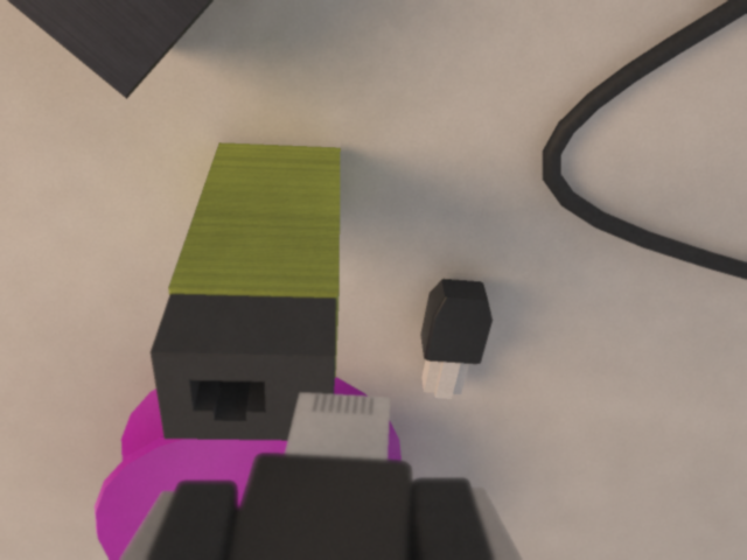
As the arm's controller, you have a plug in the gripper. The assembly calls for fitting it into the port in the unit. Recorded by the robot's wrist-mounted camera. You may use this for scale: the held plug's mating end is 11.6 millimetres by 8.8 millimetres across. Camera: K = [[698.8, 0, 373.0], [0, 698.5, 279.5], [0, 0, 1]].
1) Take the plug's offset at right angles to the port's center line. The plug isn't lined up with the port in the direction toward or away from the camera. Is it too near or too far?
Too near
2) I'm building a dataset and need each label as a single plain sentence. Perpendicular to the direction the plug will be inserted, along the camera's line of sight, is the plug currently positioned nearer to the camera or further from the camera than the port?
It is positioned nearer to the camera.
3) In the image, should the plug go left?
Yes
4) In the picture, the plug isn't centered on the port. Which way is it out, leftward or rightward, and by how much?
Rightward, 17.0 mm
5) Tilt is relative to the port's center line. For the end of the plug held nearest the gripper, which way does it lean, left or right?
left
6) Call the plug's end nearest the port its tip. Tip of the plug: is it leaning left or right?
Right.
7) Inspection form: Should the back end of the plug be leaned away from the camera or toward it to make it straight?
The back end should be leaned 8° away from the camera.
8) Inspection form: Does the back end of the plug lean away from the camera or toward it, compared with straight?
The back end leans 8° toward the camera.
